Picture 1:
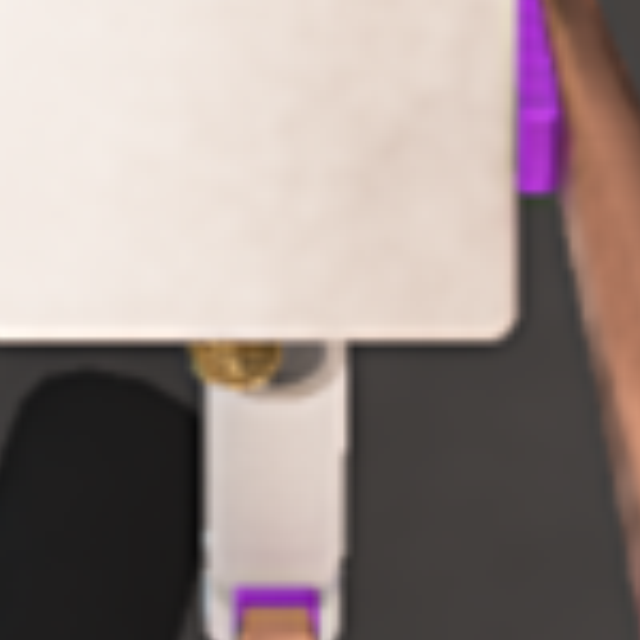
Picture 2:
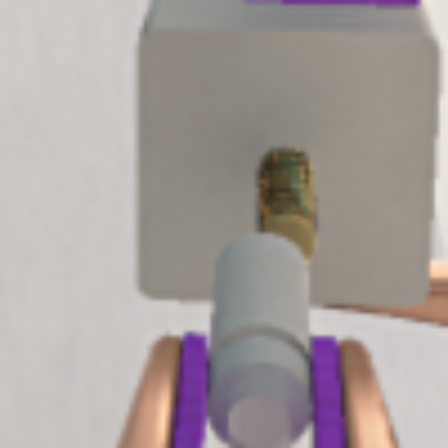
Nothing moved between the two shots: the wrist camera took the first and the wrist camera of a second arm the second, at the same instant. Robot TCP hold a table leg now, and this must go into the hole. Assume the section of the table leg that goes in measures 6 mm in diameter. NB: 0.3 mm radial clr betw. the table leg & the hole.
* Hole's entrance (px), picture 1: (276, 350)
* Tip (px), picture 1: (235, 358)
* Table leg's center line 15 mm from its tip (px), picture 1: (237, 163)
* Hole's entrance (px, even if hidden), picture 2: (261, 274)
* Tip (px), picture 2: (286, 242)
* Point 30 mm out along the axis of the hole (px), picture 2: (263, 138)
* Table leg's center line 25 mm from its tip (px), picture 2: (285, 130)
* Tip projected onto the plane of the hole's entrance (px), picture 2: (286, 250)
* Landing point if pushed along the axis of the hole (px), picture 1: (235, 377)
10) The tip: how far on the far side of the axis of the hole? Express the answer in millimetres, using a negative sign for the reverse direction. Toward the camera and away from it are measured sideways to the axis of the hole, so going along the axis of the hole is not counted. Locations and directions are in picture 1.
-2
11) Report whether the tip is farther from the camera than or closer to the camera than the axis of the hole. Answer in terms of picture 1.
Closer
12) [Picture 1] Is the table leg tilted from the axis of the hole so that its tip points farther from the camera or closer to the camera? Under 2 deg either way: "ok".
ok
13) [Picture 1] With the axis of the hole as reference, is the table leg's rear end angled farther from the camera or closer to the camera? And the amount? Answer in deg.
0 deg
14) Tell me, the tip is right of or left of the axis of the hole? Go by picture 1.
Left
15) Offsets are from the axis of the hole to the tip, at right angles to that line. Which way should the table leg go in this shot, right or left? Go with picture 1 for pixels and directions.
It should go right.
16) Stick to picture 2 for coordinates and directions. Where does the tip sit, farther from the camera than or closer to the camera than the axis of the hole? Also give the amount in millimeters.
3 mm closer
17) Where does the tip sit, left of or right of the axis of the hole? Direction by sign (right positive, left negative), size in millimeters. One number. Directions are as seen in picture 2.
2
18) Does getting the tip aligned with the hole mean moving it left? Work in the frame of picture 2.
Yes
